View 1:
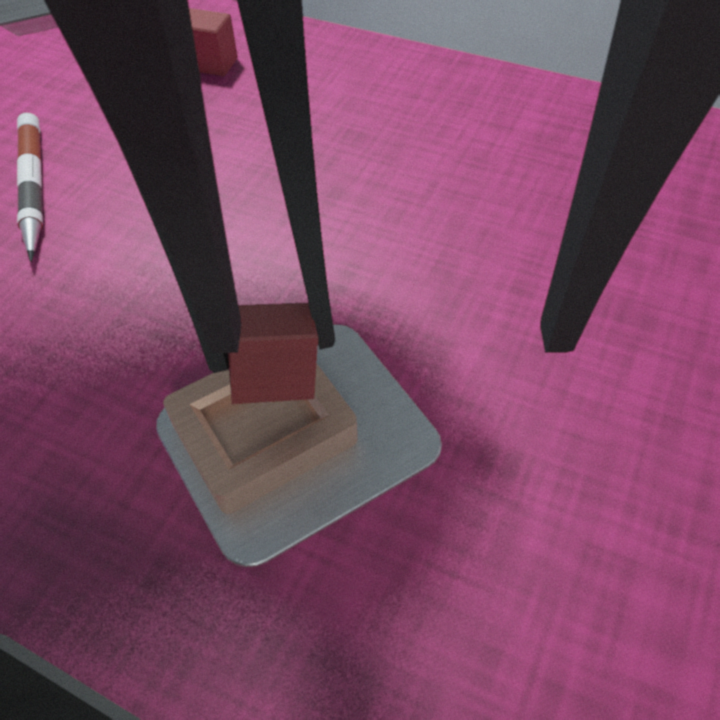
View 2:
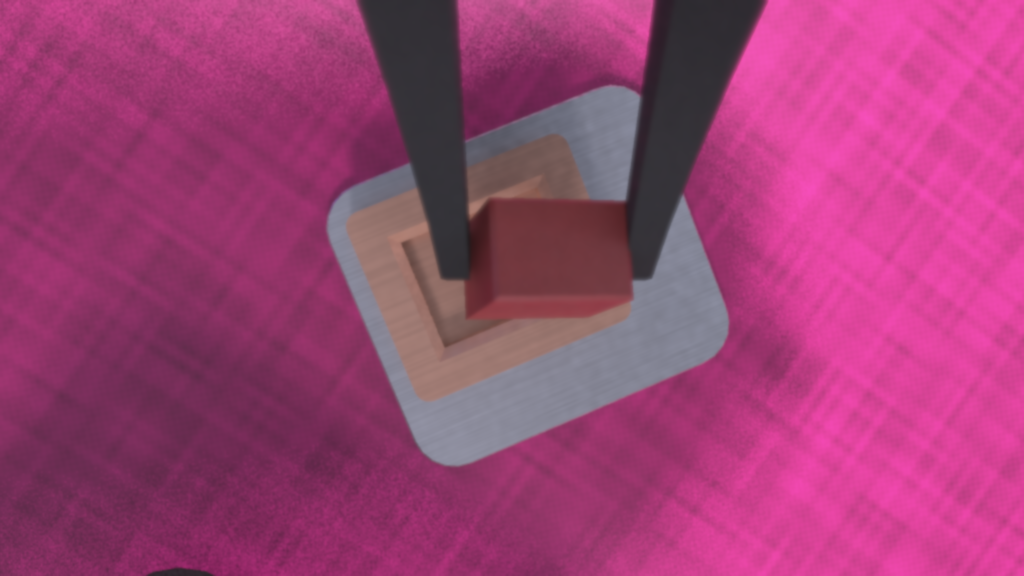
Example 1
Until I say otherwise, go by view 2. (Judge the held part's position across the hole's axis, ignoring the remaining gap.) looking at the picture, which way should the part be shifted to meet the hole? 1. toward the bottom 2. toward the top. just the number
2
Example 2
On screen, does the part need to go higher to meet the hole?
Yes
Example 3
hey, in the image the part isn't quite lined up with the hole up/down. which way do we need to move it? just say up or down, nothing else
up
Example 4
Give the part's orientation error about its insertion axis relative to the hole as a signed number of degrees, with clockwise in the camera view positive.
22°
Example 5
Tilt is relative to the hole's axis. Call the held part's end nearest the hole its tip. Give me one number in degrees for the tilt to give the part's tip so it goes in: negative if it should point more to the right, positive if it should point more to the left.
-9°
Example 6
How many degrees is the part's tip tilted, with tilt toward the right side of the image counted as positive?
-9°
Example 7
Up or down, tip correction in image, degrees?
Up 13°
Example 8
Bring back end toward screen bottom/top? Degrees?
Toward screen bottom, 13°
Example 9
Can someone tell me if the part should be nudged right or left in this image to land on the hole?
It should be nudged left.
